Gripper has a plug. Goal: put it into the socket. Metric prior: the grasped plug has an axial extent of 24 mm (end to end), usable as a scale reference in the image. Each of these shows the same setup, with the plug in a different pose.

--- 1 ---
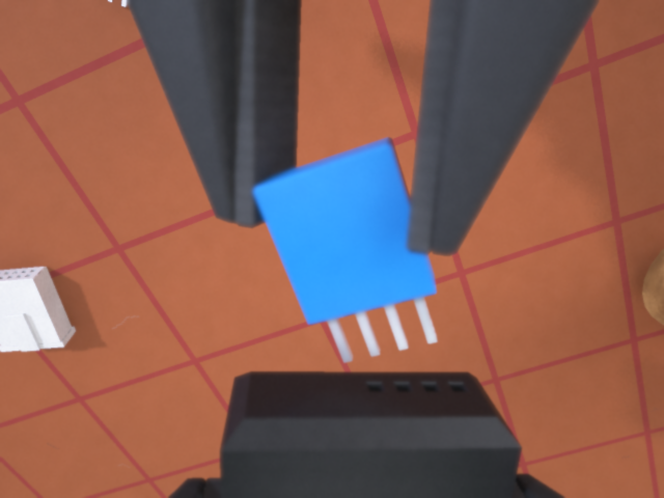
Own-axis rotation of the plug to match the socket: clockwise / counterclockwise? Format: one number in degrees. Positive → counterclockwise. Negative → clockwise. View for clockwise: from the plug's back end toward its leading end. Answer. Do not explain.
13

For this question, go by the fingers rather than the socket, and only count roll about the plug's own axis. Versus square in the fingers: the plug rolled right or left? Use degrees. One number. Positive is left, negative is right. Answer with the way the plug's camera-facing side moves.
-14

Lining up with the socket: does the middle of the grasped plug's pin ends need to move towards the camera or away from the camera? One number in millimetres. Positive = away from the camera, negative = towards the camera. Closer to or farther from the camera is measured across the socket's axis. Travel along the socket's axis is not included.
1

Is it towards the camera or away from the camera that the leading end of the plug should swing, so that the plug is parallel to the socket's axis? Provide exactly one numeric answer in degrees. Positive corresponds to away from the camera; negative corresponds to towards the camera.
-6
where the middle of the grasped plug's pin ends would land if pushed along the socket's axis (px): (386, 386)

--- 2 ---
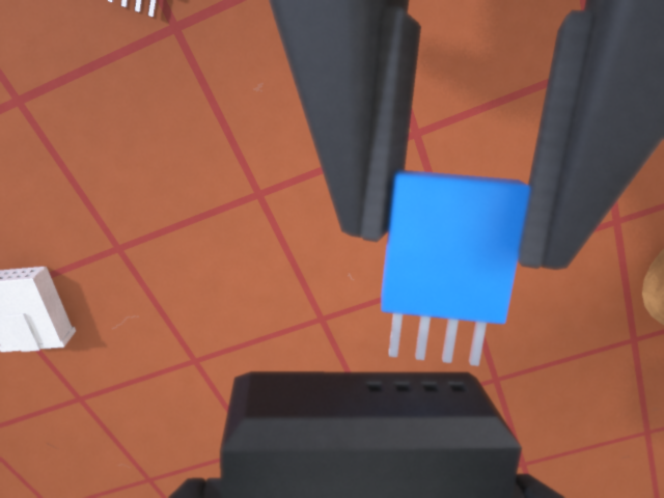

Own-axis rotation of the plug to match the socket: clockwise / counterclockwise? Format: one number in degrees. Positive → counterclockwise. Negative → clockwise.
9

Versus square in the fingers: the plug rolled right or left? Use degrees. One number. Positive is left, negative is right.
-15

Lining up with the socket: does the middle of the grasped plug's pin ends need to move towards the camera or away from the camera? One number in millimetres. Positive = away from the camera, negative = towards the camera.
-4

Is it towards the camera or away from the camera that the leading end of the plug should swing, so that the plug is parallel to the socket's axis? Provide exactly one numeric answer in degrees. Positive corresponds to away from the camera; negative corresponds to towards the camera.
0
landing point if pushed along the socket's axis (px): (431, 370)

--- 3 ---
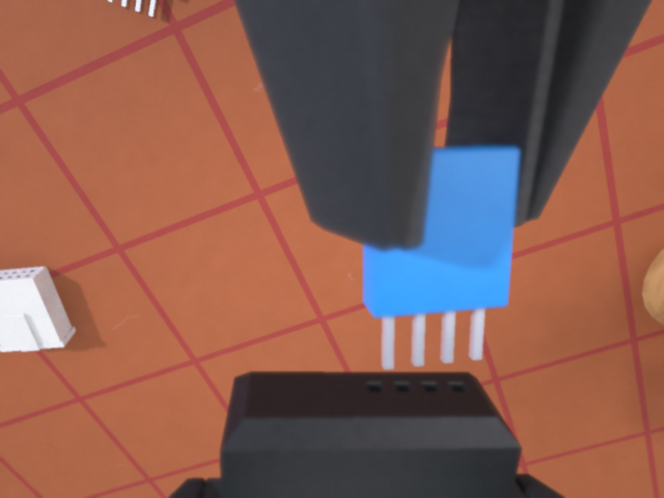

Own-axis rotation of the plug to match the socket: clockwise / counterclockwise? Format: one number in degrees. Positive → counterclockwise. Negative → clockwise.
-6

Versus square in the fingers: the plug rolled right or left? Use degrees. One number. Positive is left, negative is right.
29

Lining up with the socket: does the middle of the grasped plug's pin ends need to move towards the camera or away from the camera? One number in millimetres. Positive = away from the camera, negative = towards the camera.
3

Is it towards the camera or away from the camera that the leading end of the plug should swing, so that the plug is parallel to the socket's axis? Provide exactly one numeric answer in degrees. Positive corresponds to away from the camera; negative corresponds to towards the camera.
2
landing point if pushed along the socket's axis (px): (426, 404)

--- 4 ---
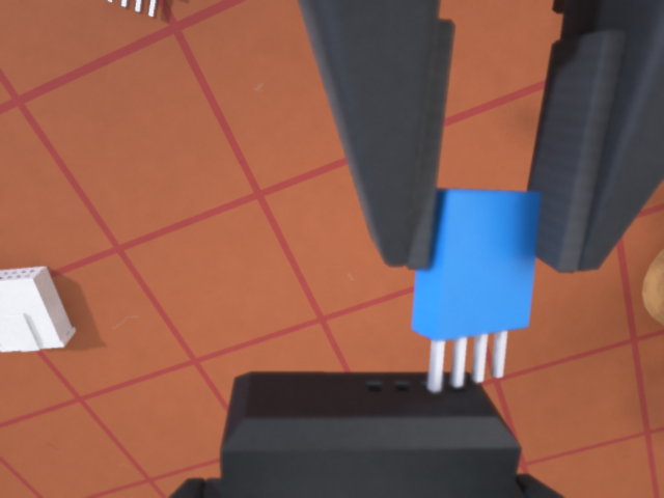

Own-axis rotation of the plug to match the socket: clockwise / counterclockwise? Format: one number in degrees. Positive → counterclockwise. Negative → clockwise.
-24

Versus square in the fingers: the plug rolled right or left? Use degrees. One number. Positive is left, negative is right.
-24

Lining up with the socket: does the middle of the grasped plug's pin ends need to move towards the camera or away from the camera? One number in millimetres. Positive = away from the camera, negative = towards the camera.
-2

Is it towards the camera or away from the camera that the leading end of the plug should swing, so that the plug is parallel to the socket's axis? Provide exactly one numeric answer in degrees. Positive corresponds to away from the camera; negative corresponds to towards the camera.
9
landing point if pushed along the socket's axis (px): (466, 386)

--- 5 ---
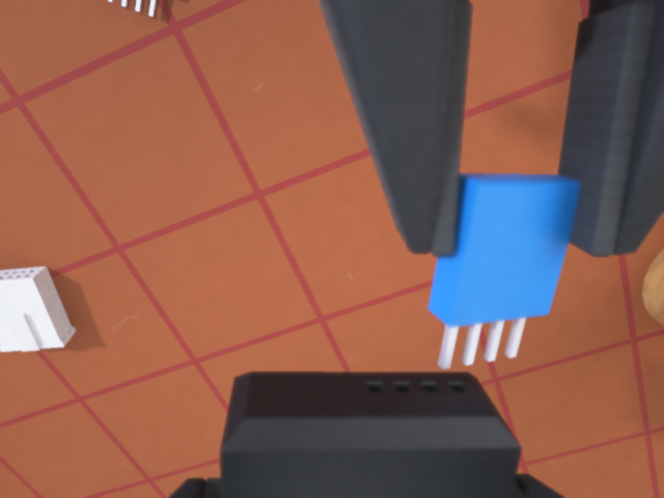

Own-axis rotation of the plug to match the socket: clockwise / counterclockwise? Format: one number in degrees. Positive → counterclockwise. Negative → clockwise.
-18

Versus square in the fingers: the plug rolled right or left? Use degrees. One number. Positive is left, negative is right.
-21

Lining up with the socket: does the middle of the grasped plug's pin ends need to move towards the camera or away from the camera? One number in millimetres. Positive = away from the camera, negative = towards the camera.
-5

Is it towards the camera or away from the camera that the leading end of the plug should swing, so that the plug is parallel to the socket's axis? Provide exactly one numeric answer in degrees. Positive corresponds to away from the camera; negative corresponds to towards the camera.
-2
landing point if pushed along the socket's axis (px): (475, 376)

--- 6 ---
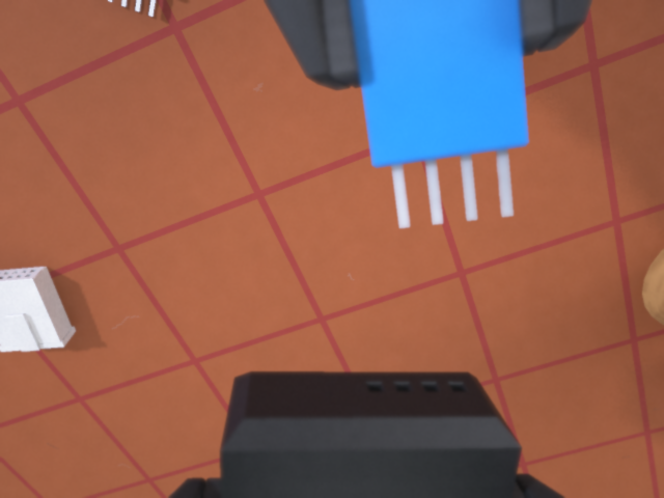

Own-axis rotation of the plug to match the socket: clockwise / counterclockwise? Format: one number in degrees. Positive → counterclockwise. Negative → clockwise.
18

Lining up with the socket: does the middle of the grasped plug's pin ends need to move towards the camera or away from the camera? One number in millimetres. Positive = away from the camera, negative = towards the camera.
2

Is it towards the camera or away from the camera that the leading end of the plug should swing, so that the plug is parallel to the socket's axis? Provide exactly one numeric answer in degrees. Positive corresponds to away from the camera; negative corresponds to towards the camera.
3
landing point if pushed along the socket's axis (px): (431, 400)

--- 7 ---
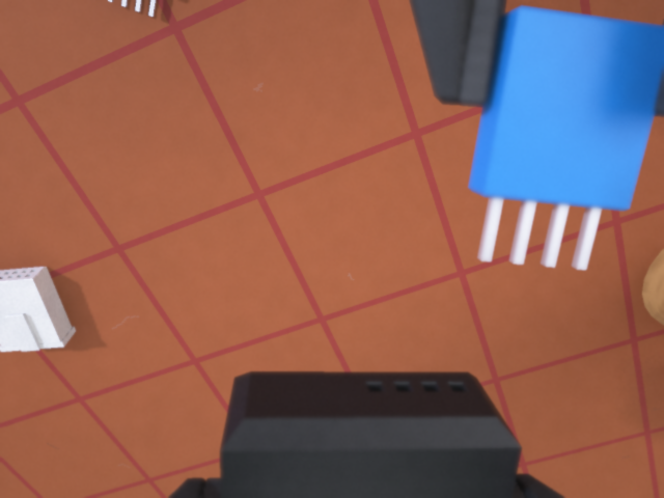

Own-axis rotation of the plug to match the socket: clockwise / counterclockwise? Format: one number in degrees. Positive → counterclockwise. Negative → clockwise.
1

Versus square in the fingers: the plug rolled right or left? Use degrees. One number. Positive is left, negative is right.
-25

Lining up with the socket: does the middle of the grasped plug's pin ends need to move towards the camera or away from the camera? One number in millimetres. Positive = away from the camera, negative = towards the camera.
1

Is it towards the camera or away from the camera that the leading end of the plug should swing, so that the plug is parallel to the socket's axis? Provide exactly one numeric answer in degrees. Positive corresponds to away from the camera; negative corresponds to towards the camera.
4
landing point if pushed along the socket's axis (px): (505, 409)

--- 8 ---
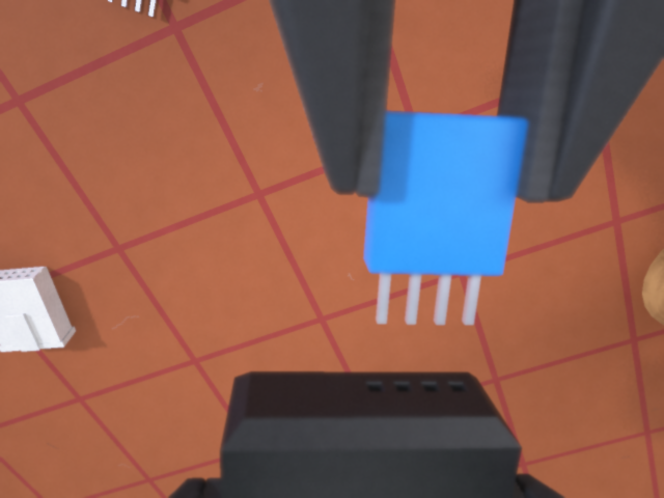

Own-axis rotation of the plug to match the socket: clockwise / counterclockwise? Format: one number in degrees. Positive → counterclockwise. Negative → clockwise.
0

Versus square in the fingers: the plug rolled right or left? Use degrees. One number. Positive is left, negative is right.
0

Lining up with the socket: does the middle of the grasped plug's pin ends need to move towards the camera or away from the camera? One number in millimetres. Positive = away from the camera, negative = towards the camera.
0

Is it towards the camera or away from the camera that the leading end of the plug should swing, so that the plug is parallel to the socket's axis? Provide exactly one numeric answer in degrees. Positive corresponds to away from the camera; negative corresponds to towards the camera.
0
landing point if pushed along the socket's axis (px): (417, 386)
